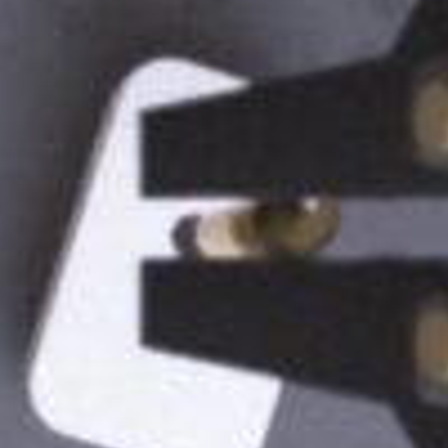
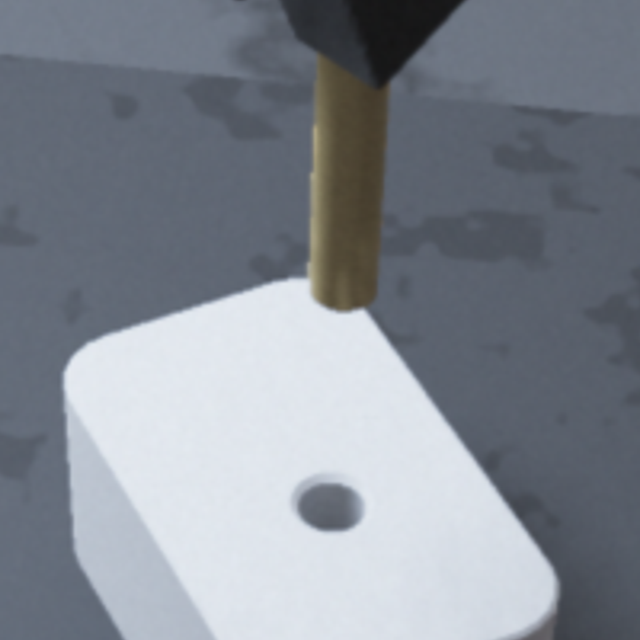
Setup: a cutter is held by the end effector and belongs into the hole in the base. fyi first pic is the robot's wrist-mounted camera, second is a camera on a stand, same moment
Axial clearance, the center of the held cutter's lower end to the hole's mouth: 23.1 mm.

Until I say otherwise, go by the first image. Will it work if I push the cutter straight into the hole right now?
Yes. It's lined up and straight, so guide it straight in.
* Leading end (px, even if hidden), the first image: (220, 233)
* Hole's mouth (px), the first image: (195, 235)
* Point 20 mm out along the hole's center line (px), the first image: (217, 233)
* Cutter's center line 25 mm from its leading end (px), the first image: (254, 230)
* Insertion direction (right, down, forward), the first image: [-0.16, 0.05, 0.99]
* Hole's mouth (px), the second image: (332, 502)
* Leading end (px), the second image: (342, 294)
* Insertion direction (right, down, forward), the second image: [-0.05, 0.62, 0.78]
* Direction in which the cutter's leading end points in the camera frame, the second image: [-0.05, 0.62, 0.78]
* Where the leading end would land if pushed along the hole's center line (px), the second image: (332, 502)
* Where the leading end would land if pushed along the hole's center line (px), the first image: (194, 235)
